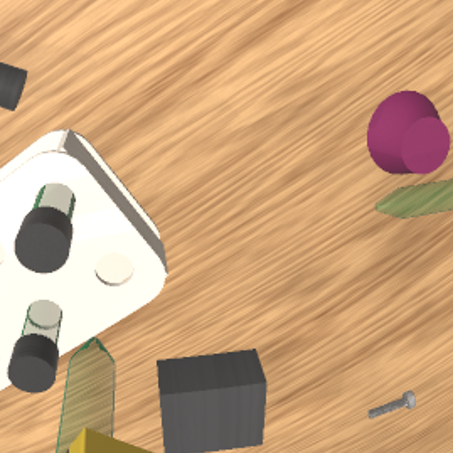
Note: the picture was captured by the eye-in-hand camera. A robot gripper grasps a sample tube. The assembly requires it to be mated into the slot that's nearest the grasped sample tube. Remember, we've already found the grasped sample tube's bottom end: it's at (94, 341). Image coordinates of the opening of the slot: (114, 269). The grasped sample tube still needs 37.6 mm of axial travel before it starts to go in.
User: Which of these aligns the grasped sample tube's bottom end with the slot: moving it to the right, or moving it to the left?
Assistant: Right
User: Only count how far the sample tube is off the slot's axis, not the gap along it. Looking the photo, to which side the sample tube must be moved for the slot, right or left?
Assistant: Right
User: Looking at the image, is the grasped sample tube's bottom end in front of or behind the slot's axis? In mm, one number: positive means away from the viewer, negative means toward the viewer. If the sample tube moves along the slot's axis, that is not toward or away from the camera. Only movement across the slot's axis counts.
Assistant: 2.6
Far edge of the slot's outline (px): (113, 286)
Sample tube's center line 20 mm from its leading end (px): (90, 388)
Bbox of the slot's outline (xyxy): [94, 252, 133, 286]
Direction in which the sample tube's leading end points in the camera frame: [0.04, -0.36, 0.93]
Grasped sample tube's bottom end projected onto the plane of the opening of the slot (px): (99, 275)
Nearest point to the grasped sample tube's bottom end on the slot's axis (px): (112, 334)
